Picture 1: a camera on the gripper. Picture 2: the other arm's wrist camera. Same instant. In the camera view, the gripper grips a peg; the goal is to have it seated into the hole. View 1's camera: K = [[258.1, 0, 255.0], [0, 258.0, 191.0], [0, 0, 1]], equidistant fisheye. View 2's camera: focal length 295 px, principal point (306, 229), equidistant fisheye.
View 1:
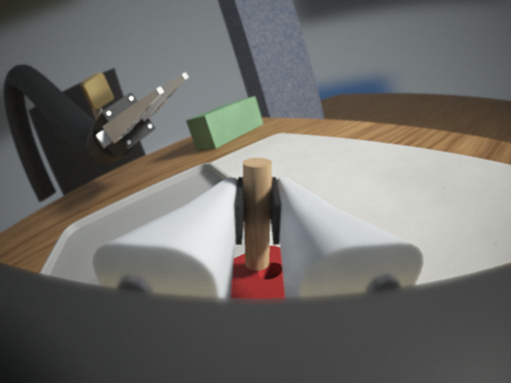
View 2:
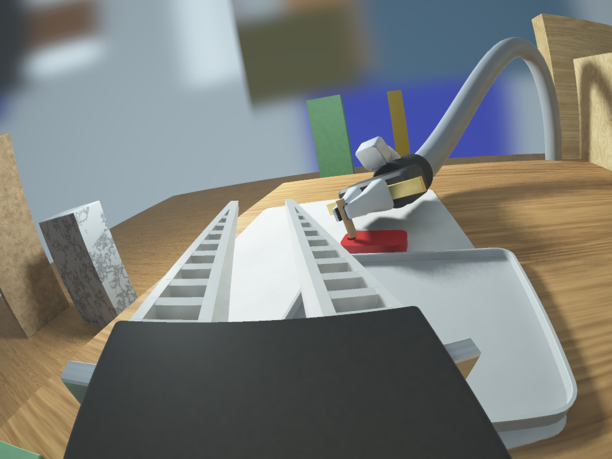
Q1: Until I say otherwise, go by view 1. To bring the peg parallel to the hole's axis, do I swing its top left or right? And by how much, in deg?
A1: 15.6 degrees left
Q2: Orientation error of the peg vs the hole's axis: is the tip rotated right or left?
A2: left
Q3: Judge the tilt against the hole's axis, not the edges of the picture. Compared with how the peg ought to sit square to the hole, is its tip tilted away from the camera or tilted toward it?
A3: Away from the camera
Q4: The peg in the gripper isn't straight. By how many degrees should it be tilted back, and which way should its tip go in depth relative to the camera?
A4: 4.0°, tip toward the camera
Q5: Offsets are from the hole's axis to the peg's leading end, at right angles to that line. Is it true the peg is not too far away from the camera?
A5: No
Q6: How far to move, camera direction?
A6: 3.0 mm toward the camera.
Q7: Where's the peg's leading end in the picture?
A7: (256, 262)
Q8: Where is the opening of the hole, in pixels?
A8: (270, 270)
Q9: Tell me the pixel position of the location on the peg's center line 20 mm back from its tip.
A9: (257, 217)
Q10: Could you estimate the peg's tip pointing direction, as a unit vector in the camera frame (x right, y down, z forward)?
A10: [0.00, 0.90, 0.43]
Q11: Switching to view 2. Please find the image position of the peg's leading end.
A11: (353, 236)
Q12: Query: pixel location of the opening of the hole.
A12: (351, 238)
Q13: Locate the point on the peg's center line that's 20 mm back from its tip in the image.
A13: (346, 217)
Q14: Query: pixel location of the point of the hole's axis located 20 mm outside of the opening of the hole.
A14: (349, 220)
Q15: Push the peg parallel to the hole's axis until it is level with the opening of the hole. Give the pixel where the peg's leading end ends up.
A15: (354, 239)
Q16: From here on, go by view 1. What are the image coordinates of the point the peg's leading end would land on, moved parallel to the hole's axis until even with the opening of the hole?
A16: (259, 269)
